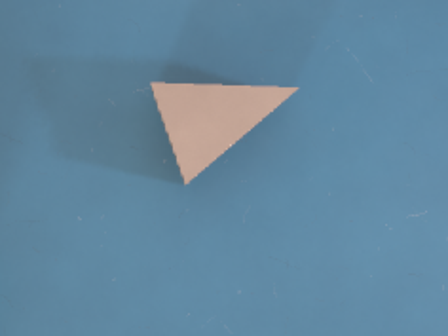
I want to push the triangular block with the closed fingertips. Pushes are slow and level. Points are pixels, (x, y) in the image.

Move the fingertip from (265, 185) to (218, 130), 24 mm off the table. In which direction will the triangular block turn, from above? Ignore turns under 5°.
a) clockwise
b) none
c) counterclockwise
b
